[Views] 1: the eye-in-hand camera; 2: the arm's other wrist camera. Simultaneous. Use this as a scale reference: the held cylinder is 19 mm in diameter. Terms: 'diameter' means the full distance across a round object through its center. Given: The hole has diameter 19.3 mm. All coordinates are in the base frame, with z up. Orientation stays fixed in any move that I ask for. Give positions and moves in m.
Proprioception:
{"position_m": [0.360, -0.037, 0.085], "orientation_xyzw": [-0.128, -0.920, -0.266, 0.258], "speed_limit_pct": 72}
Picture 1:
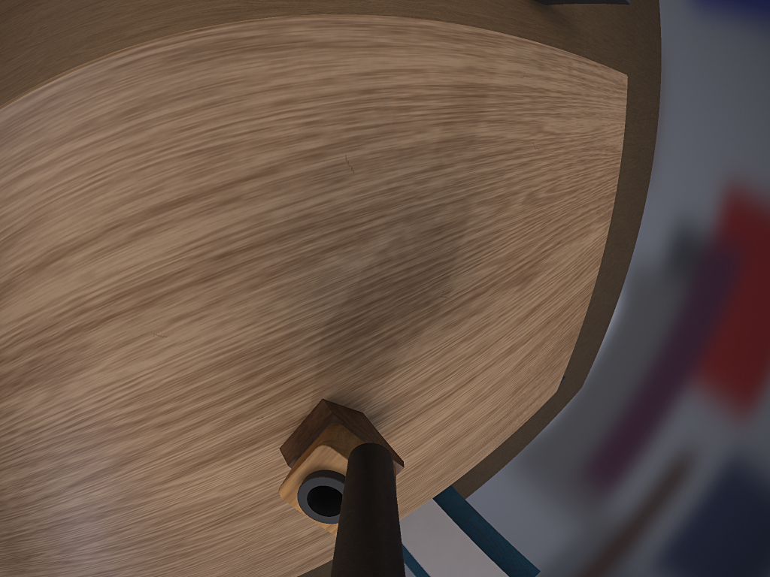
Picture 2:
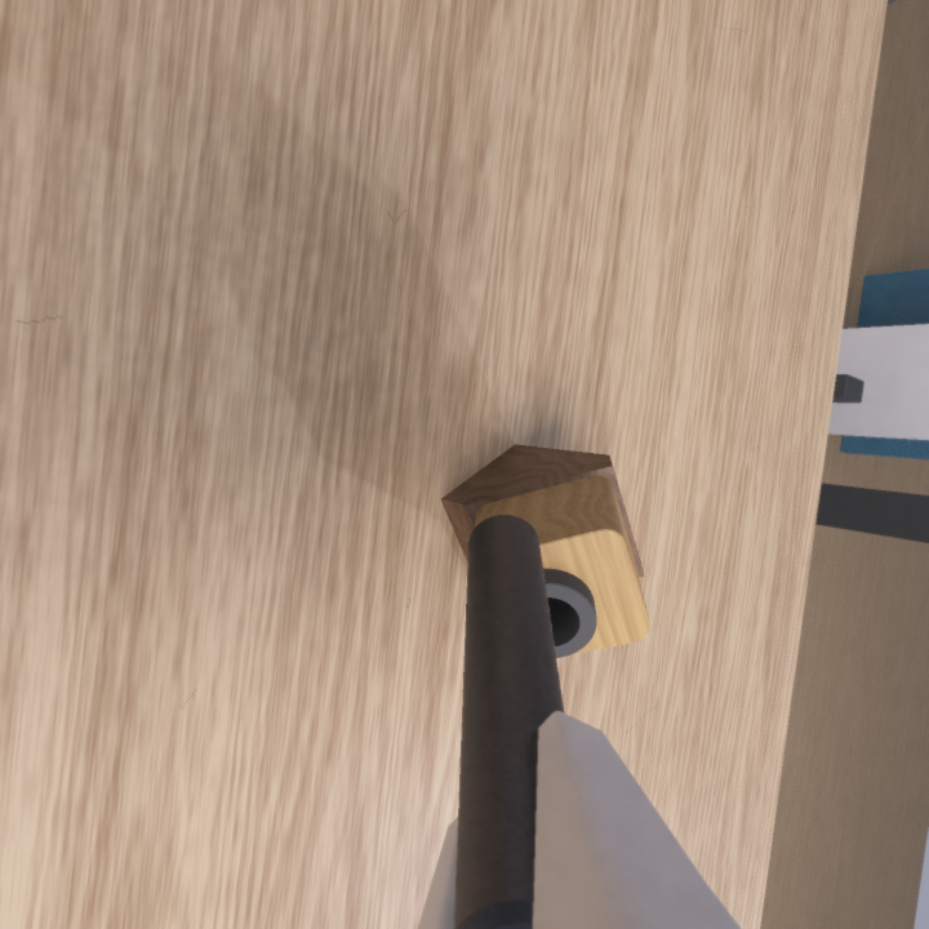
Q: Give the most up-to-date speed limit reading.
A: 72%

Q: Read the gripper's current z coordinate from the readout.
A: 0.085
